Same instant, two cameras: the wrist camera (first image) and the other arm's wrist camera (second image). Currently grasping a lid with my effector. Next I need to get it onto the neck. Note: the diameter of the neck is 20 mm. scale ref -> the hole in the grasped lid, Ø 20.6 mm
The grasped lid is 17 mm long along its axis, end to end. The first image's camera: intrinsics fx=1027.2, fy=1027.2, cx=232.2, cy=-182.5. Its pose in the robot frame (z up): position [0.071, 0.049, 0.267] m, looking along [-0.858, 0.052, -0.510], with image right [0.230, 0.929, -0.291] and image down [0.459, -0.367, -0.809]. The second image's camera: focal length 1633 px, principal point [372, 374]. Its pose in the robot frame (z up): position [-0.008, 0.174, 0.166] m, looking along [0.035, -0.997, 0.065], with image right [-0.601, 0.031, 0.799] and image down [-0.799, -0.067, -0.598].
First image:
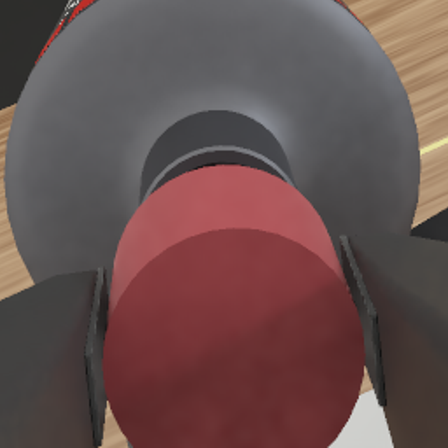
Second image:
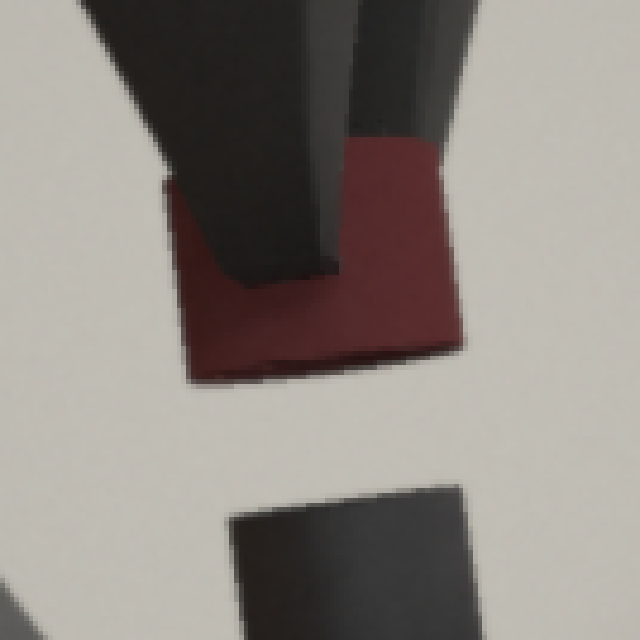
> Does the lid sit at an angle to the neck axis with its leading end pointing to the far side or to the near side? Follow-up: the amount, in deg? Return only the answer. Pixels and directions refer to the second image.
0°
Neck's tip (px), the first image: [221, 231]
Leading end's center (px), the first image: [224, 275]
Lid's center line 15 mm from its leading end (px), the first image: [233, 347]
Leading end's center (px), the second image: [327, 367]
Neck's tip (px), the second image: [344, 499]
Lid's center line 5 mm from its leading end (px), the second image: [319, 309]
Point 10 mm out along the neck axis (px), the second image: [328, 382]
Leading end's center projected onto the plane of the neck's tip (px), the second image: [345, 499]
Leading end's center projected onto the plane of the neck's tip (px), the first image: [219, 231]
